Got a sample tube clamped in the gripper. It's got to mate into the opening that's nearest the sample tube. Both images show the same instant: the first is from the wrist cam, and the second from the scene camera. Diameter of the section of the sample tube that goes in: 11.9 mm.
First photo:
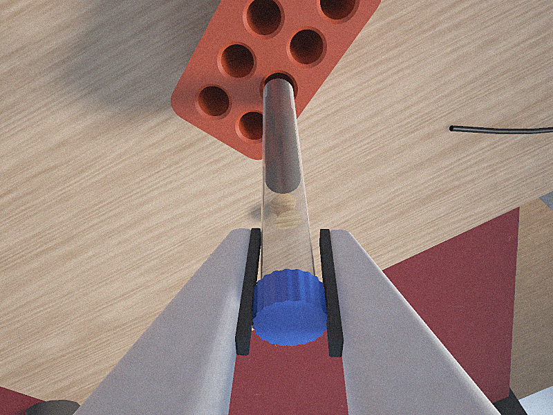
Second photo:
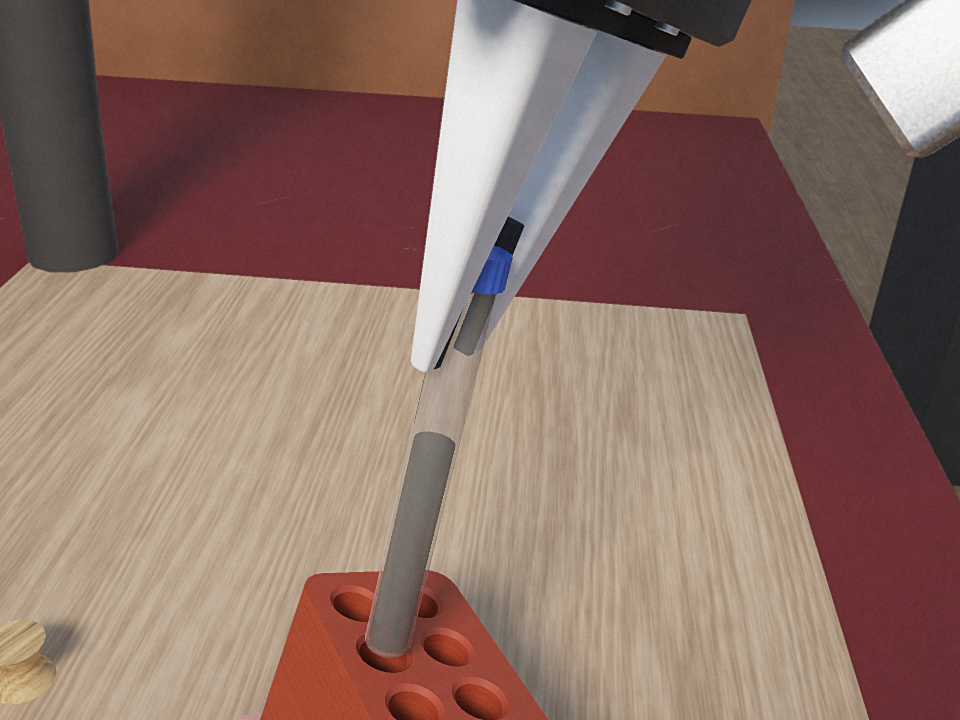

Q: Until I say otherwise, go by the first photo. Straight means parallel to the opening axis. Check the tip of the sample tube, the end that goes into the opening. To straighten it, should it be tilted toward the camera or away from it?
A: Away from it

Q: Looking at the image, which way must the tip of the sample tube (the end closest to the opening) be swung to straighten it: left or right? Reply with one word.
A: right

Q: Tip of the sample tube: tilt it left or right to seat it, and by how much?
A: Right by 3°
